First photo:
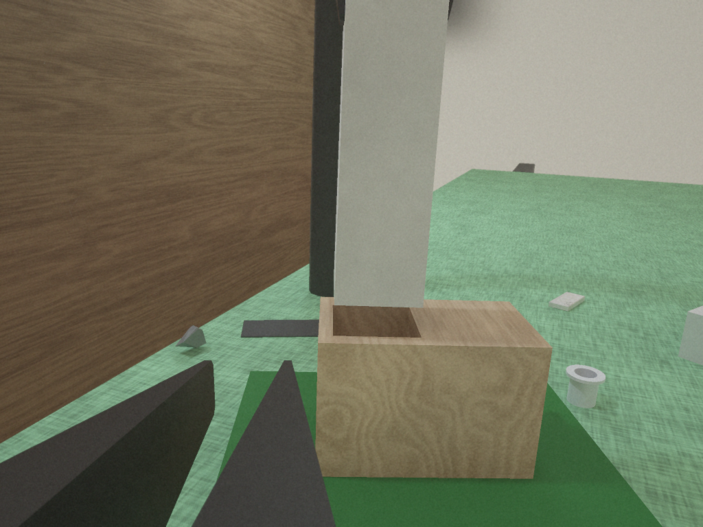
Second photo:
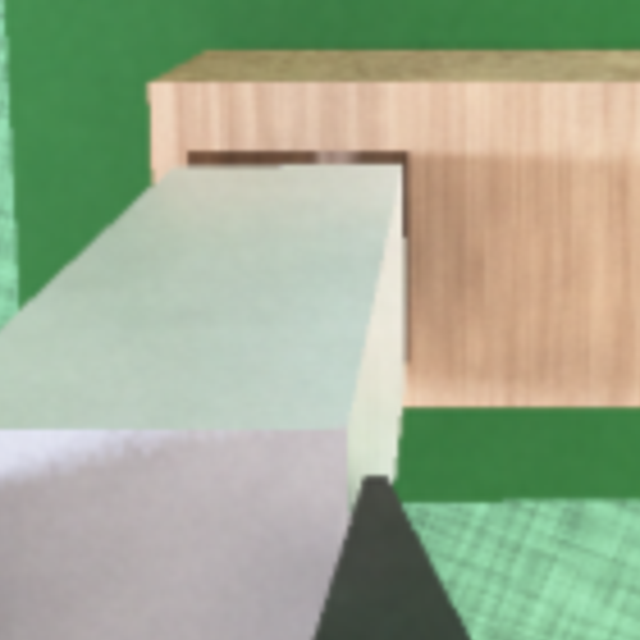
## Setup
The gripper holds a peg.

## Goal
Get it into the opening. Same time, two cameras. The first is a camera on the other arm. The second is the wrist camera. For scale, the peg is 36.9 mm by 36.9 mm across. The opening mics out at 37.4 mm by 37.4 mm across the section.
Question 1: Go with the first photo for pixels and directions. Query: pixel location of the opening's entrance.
(374, 320)
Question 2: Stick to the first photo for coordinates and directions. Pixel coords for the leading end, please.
(375, 292)
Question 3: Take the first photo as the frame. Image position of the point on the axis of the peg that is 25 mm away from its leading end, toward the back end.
(378, 237)
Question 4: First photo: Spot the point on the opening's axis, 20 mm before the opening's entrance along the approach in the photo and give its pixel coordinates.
(376, 278)
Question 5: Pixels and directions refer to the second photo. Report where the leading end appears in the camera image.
(290, 277)
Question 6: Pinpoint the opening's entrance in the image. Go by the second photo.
(299, 259)
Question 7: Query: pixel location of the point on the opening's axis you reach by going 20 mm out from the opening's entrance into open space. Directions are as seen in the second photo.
(286, 286)
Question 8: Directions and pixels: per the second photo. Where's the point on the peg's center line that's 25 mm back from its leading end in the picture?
(273, 316)
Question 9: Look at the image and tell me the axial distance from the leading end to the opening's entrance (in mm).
13.5 mm
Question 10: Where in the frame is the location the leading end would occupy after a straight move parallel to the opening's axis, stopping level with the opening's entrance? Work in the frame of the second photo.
(299, 259)
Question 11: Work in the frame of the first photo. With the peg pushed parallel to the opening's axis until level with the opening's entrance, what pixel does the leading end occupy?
(373, 320)
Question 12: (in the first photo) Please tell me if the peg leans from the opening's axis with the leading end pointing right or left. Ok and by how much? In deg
0 deg
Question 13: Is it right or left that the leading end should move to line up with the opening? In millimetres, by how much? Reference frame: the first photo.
right, 0.1 mm
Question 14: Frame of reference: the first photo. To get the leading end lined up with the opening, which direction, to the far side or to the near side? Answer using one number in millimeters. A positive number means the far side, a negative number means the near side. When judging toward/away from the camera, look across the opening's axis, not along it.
0.0
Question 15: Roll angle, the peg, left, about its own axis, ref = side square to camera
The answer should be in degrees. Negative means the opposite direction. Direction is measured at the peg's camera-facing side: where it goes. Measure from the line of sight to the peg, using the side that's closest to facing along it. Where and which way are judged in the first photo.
-6
